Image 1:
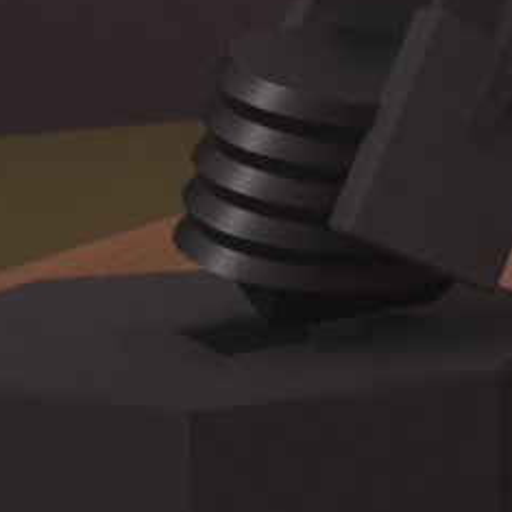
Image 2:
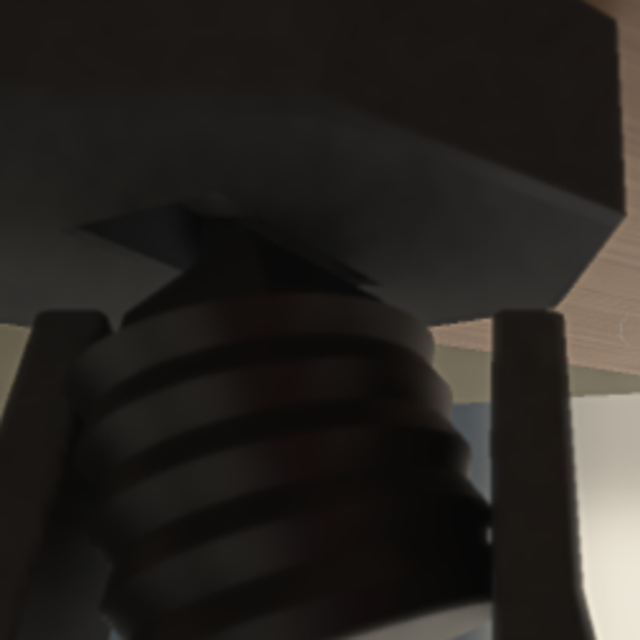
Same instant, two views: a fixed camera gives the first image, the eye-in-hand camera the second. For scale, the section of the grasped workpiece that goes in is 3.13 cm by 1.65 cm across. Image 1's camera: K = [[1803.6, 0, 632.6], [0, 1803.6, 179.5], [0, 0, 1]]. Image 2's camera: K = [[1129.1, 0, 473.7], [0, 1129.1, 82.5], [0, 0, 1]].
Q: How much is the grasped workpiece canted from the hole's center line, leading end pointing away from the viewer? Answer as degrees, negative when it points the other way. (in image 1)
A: 16
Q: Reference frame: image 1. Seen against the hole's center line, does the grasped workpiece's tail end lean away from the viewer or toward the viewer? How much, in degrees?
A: 16 degrees toward
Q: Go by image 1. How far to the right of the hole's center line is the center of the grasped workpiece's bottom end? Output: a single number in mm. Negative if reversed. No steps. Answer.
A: 4
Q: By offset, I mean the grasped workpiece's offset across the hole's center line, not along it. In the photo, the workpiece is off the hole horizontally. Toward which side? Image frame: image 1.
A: The right side
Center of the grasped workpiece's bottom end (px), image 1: [320, 289]
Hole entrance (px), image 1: [287, 325]
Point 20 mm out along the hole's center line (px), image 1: [286, 172]
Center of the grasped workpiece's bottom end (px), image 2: [251, 300]
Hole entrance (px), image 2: [220, 253]
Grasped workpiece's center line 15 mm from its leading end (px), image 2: [293, 459]
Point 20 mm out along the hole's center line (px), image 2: [199, 473]
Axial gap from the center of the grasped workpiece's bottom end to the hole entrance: 5 mm
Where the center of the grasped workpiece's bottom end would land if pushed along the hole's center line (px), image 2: [256, 245]
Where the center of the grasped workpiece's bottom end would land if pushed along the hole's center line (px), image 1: [320, 328]
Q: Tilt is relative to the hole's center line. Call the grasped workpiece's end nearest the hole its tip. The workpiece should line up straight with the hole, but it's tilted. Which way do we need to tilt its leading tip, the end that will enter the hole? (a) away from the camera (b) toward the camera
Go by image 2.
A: b
